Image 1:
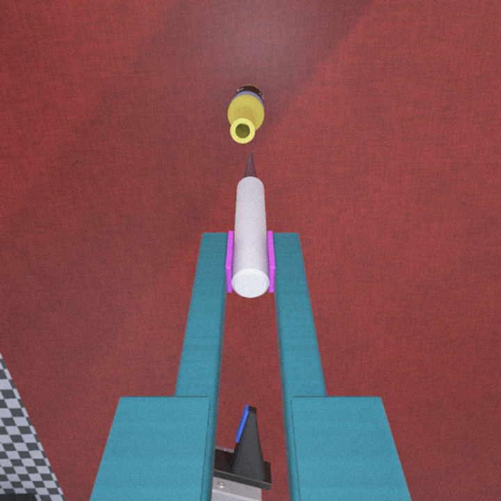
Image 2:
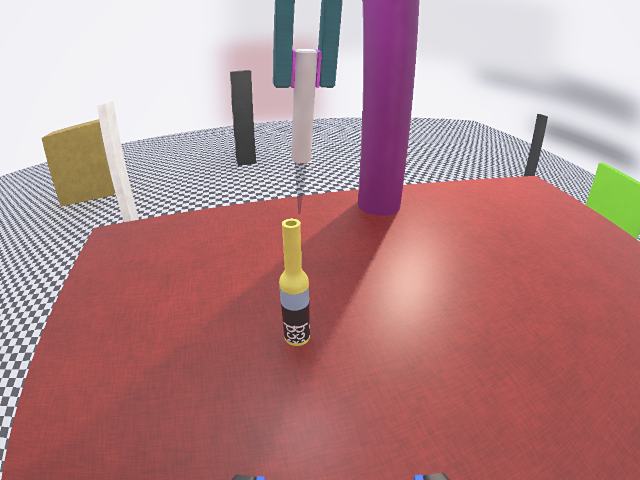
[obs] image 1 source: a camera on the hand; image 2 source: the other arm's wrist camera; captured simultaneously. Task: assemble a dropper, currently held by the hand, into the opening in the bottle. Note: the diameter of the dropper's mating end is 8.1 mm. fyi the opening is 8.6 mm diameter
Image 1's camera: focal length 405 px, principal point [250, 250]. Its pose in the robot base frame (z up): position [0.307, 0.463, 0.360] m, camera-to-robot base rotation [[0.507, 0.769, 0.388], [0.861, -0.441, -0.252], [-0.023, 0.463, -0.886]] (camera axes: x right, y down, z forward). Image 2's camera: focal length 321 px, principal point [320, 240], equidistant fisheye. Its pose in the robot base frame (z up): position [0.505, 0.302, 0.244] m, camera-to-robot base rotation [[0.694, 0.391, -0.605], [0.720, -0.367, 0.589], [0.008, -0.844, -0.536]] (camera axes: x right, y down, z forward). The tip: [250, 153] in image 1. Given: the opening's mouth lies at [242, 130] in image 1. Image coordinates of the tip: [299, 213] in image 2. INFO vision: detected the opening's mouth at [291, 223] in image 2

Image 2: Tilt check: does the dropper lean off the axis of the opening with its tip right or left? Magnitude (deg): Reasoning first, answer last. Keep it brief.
Tip at [299, 213]
50 mm back along its center line: [301, 147]
If it were straight, that would be at [297, 143]
The difference has a component of 3.6 px right
At about 1.6 px/mm, that's 3.6 / 1.6 = 2.2 mm
Its back end leans asin(2.2 / 50) = 3° that way, so its tip points left
Answer: Left, 3 degrees
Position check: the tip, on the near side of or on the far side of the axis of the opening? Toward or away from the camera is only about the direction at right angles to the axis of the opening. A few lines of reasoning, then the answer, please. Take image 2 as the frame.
Tip at [299, 213], opening at [291, 223]
Gap along the axis ≈ 12.5 mm
Pushed straight in, it lands at [299, 228]
Its miss has a component of 5.9 px to the near side
Scale that way ≈ 0.68 px/mm
Offset = 5.9 / 0.68 = 8.7 mm
Answer: Near side
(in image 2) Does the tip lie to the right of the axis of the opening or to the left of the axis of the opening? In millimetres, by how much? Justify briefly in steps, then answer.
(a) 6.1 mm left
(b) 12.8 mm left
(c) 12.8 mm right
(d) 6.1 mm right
Tip at [299, 213], opening at [291, 223]
Gap along the axis ≈ 12.5 mm
Pushed straight in, it lands at [299, 228]
Its miss has a component of 8.3 px right
Scale that way ≈ 1.37 px/mm
Offset = 8.3 / 1.37 = 6.1 mm
Answer: d
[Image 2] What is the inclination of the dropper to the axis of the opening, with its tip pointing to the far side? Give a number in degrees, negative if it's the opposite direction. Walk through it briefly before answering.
If it were straight, the dropper would be seen about 62° from end-on
It's seen about 54° from end-on
Its back end leans 62 - 54 = 8° to the near side, so its tip points to the far side
Answer: 8
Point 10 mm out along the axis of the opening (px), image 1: [241, 134]
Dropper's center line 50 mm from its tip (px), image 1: [250, 196]
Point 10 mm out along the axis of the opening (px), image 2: [290, 211]
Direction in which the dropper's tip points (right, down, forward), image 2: [-0.06, 0.76, 0.64]
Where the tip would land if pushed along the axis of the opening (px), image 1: [251, 147]
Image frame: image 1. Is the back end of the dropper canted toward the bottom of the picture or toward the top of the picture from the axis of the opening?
Down
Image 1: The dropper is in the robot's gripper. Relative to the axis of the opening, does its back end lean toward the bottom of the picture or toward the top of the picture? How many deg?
Down, 8 degrees
